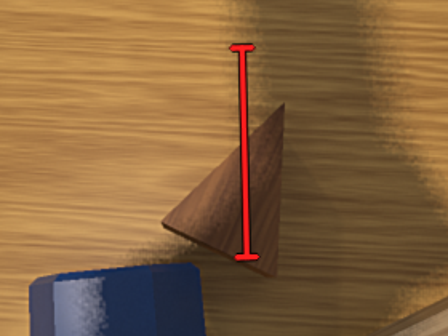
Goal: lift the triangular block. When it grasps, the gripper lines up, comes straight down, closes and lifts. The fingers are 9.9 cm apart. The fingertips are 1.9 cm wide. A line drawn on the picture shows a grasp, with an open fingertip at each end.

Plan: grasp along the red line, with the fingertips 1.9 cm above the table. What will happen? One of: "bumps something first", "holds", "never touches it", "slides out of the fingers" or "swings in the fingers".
bumps something first
